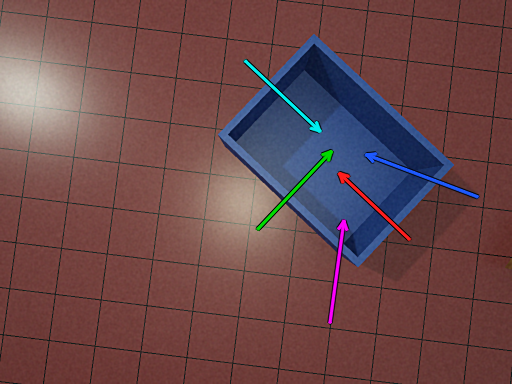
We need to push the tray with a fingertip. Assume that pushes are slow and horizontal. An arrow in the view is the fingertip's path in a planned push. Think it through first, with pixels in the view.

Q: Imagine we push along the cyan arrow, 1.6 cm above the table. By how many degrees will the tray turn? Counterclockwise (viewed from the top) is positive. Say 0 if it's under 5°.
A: Center of mass: [326, 155]
Path: [245, 61] to [319, 130]
Looking along the push, its line passes 0.9 cm left of the center of mass.
Pushing on the left turns it clockwise.
Answer: -14
